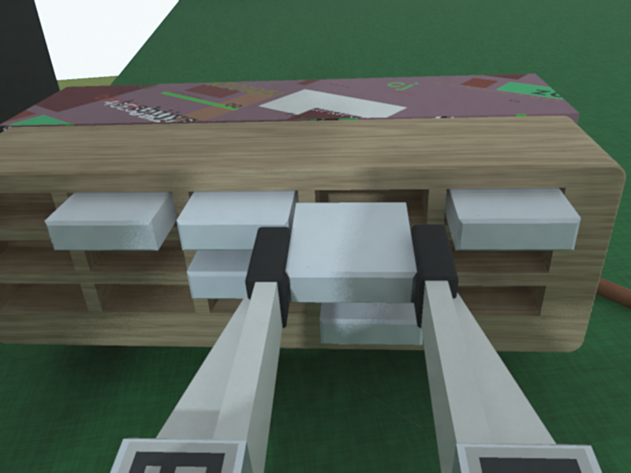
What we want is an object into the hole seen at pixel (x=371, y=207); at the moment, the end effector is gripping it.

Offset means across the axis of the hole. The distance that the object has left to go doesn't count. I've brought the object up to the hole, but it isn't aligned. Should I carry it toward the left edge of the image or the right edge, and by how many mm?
The right edge, 5.2 mm
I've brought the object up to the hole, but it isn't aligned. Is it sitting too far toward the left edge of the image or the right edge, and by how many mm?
The left edge, 5.2 mm
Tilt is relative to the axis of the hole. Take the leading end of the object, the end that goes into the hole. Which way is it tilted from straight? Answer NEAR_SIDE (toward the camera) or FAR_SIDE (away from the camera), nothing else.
NEAR_SIDE
